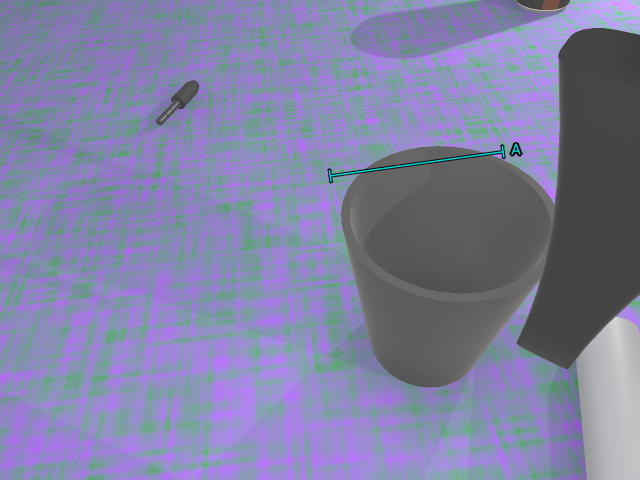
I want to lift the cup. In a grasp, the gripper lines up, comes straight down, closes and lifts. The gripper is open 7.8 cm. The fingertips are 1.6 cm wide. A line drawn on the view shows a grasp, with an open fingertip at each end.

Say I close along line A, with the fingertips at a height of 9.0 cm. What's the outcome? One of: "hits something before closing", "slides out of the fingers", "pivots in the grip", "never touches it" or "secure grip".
slides out of the fingers
